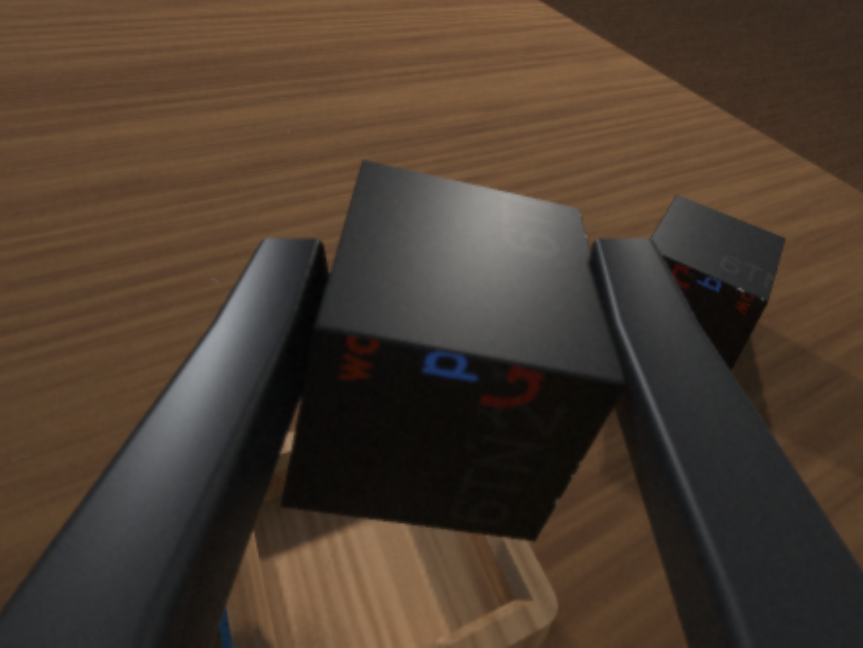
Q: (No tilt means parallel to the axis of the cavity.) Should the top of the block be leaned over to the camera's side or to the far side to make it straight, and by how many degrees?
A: To the camera's side, 2 degrees.

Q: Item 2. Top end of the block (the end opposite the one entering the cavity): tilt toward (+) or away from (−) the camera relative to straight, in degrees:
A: -2°

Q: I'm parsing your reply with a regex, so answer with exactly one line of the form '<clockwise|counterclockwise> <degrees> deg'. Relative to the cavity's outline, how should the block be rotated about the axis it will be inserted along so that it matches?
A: counterclockwise 26 deg

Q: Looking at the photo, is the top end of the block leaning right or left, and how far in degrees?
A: Right, 8°

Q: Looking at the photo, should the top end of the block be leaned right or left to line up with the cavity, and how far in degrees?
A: Left, 8°

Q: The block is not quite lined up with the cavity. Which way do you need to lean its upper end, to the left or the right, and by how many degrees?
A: To the left, 8°

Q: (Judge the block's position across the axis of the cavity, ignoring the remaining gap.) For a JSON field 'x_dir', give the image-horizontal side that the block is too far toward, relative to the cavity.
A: right

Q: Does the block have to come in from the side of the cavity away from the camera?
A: Yes
